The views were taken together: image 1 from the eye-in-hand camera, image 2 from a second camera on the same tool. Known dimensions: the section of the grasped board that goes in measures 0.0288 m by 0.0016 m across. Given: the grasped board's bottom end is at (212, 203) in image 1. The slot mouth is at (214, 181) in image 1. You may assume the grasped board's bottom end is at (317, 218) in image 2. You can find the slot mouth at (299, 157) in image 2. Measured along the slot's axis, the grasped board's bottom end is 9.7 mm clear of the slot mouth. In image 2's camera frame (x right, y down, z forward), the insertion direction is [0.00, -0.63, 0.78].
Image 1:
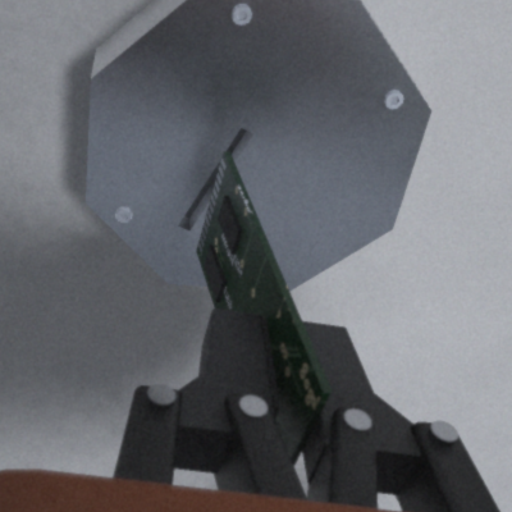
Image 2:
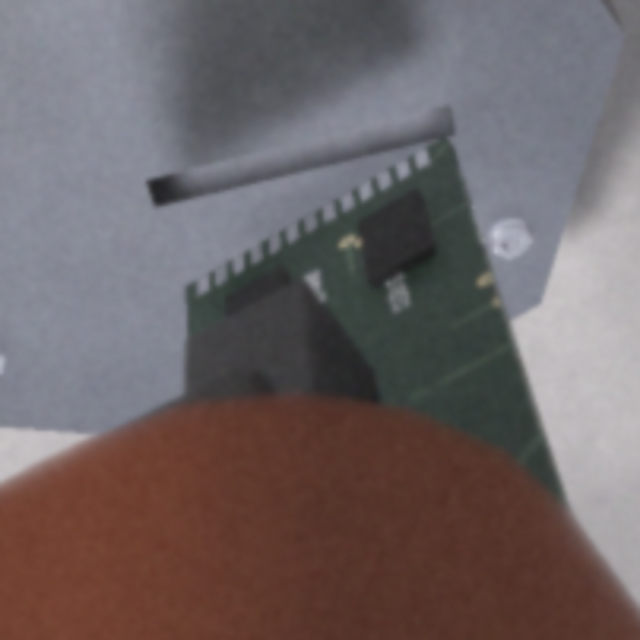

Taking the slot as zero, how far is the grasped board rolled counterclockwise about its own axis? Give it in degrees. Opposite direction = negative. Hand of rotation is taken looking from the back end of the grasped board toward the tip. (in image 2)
18
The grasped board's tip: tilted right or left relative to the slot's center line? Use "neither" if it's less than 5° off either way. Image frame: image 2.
neither
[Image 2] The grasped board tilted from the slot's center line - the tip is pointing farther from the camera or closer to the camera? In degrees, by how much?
12° farther
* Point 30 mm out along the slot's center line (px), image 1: (221, 252)
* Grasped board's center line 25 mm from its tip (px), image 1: (238, 274)
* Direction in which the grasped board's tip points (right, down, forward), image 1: [-0.18, -0.69, 0.70]
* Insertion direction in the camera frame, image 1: [0.00, -0.62, 0.78]
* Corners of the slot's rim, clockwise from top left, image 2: (145, 180), (449, 105), (455, 134), (154, 207)
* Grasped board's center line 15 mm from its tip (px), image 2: (327, 284)
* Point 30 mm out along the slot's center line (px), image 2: (330, 346)
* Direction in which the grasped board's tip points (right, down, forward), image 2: [0.05, -0.45, 0.89]
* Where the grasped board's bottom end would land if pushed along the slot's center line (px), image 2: (307, 162)
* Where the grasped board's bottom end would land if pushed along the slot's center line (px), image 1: (210, 182)
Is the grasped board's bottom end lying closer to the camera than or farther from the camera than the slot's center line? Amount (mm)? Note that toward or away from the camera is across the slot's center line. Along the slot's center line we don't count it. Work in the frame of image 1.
0.1 mm farther
